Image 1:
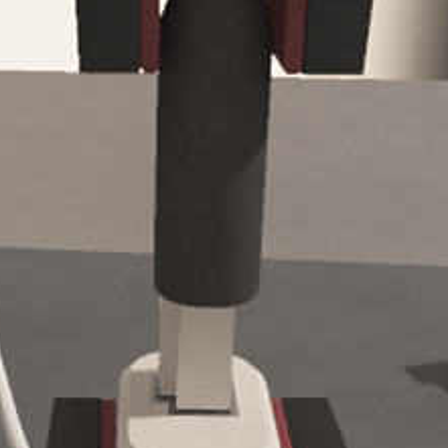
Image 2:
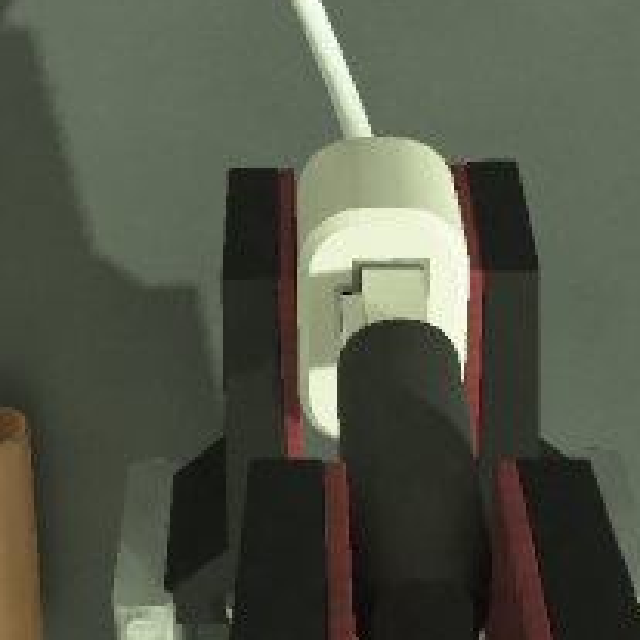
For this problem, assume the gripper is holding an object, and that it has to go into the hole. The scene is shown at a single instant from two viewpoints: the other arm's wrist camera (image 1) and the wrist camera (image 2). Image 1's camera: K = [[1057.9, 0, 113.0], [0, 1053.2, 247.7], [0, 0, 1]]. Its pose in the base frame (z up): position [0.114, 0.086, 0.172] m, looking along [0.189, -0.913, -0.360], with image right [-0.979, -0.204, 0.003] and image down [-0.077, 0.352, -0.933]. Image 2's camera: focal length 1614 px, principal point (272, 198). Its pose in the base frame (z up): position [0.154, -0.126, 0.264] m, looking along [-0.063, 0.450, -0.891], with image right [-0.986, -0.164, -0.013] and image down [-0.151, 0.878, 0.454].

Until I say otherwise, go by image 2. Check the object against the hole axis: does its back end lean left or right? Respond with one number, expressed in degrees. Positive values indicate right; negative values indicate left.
0
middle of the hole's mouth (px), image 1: (201, 389)
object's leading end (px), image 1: (201, 388)
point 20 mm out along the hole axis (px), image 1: (206, 245)
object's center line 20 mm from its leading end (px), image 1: (206, 244)
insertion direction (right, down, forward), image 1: [0.00, 0.93, 0.36]
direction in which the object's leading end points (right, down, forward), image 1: [0.00, 0.93, 0.36]
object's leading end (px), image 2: (390, 312)
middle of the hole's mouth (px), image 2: (390, 311)
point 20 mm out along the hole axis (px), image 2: (400, 411)
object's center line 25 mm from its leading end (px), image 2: (403, 440)
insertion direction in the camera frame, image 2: [0.01, -0.45, 0.89]
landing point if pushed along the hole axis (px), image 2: (390, 311)
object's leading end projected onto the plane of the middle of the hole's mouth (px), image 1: (201, 389)
